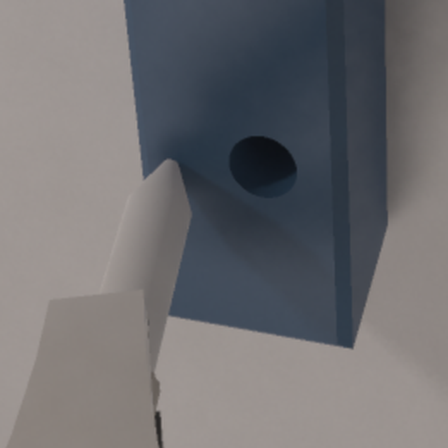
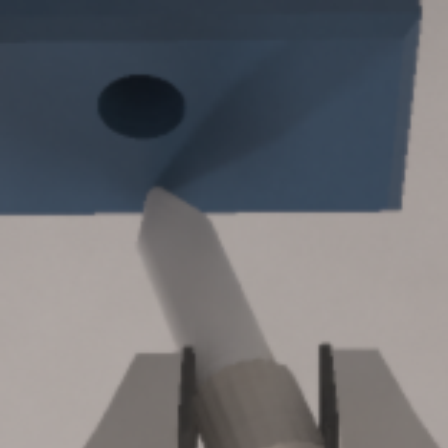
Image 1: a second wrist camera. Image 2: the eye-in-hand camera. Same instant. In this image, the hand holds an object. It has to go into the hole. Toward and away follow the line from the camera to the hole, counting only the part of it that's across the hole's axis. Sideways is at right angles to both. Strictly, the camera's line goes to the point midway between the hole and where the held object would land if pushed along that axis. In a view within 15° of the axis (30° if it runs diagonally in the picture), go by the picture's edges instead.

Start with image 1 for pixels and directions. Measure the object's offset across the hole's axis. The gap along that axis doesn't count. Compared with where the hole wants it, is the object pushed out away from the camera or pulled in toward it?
Pushed out
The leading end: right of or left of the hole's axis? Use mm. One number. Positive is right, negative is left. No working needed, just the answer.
-10.5
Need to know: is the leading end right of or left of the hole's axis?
left
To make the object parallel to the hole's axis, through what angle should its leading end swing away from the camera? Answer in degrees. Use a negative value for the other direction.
12
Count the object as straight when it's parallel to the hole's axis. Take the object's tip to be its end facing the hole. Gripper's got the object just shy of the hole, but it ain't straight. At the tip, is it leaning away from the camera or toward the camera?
Toward
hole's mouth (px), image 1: x=262, y=167
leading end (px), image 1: x=170, y=164
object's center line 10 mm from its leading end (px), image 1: x=155, y=222
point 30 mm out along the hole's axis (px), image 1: x=187, y=311
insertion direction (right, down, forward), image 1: [0.37, -0.36, 0.86]
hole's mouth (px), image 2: x=141, y=107
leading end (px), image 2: x=156, y=195
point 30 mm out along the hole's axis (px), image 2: x=132, y=333
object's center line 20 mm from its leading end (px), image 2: x=208, y=316
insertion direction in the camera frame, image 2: [-0.01, -0.78, 0.62]
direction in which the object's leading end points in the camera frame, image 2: [-0.30, -0.67, 0.68]
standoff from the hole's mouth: 0.5 mm
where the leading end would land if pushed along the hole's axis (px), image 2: x=156, y=191
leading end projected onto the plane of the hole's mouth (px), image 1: x=172, y=163
